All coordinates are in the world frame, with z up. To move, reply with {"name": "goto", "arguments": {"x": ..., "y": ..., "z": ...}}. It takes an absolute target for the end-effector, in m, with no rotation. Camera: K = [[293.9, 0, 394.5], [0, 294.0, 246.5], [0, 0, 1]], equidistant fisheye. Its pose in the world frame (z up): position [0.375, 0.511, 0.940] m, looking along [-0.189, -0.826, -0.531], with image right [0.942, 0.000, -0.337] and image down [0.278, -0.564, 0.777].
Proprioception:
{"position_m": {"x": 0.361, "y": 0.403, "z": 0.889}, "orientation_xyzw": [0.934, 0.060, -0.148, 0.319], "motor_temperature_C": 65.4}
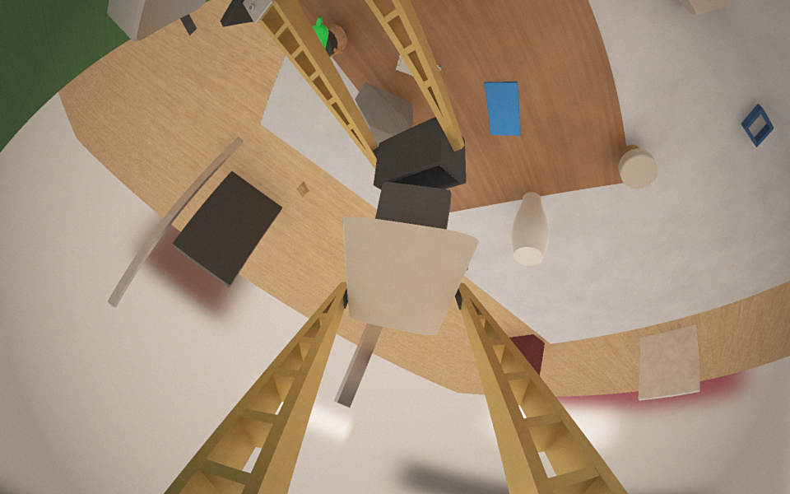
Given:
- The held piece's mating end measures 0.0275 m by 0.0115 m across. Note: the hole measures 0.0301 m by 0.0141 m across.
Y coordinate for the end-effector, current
0.403 m
